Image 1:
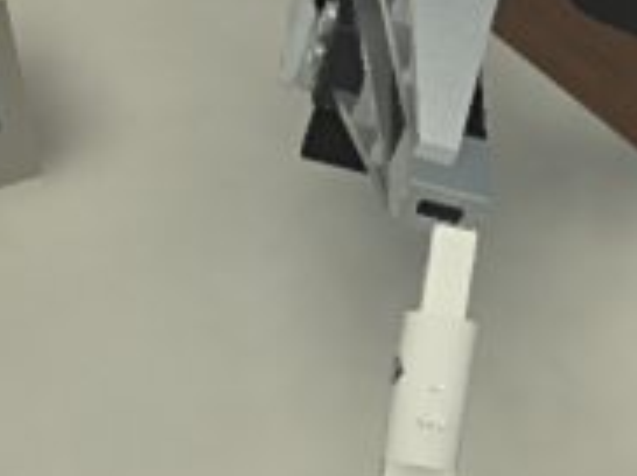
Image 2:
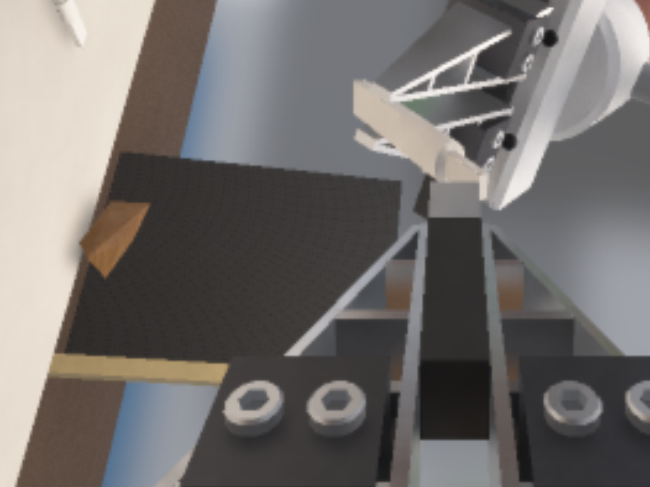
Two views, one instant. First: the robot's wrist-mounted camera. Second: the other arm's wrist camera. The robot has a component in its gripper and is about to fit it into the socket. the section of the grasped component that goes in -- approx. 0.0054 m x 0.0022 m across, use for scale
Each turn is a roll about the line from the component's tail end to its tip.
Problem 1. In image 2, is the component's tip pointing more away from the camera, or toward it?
Toward
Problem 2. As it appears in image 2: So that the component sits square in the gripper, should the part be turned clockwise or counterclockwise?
Clockwise
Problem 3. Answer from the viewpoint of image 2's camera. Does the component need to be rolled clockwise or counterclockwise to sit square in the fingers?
Clockwise
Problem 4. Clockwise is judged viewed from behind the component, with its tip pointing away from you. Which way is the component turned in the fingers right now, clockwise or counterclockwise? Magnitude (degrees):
11° clockwise
